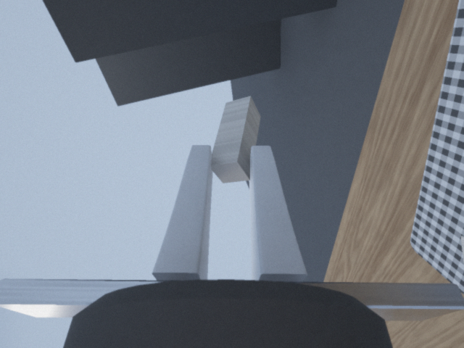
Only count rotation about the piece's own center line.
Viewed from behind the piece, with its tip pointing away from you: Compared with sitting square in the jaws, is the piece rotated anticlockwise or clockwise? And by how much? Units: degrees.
Anticlockwise, 26°
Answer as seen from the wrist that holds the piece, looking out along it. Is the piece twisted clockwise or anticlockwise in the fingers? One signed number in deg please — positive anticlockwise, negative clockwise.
26
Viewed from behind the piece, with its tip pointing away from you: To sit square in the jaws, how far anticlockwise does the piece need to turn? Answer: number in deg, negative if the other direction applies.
-26
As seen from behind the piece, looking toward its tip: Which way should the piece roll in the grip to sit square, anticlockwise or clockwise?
Clockwise
